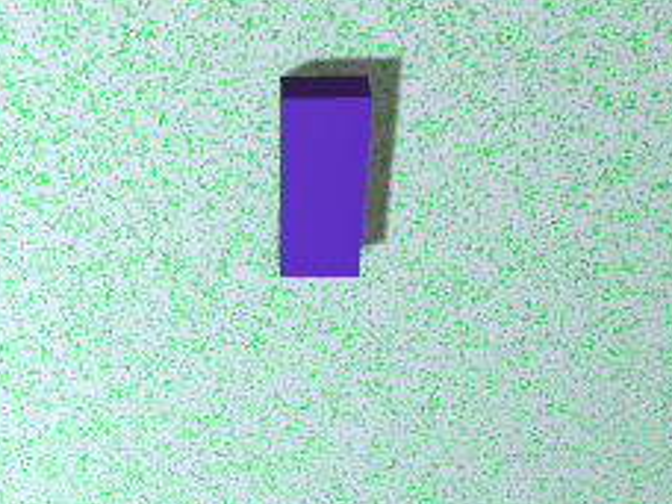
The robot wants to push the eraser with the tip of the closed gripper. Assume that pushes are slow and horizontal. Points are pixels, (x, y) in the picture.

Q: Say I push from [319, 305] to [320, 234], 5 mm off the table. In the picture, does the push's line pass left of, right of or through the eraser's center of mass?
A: Through it

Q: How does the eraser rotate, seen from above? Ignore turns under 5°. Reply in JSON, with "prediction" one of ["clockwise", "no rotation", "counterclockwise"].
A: {"prediction": "no rotation"}
